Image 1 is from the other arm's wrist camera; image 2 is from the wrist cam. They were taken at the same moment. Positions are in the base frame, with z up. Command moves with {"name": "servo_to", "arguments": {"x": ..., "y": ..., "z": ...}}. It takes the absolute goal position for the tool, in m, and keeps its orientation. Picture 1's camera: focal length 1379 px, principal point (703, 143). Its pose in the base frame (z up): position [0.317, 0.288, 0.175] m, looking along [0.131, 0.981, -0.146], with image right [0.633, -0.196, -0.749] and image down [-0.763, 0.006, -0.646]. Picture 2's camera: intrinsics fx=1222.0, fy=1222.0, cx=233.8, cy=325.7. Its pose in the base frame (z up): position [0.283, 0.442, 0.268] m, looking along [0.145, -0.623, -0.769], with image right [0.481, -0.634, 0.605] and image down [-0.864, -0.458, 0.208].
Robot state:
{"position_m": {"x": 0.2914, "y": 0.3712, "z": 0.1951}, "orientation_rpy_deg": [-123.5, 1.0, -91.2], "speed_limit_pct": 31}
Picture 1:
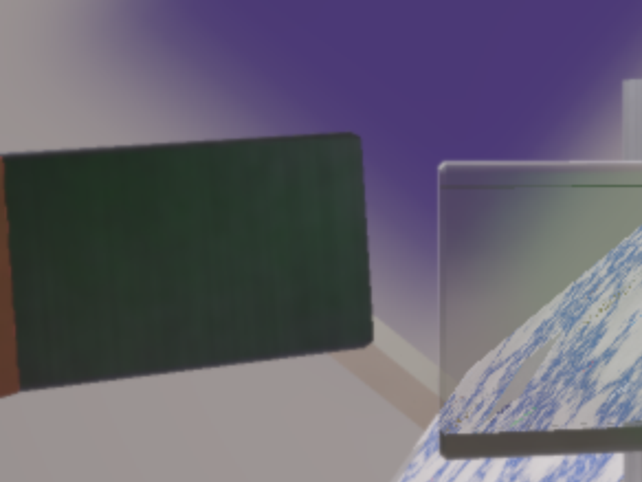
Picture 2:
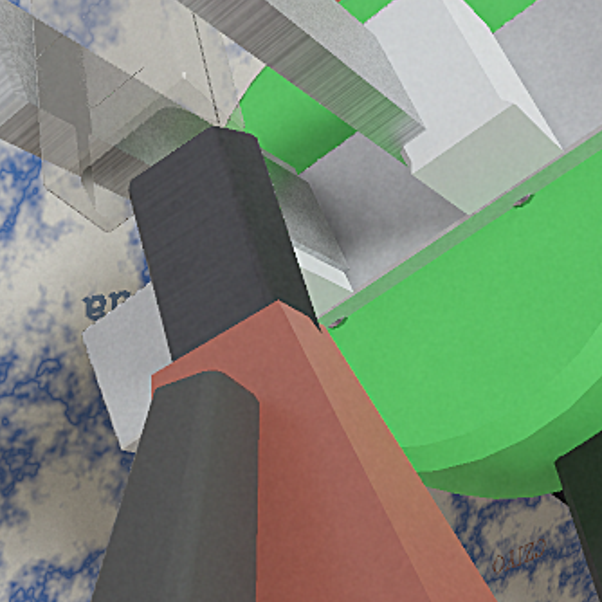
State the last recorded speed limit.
31%
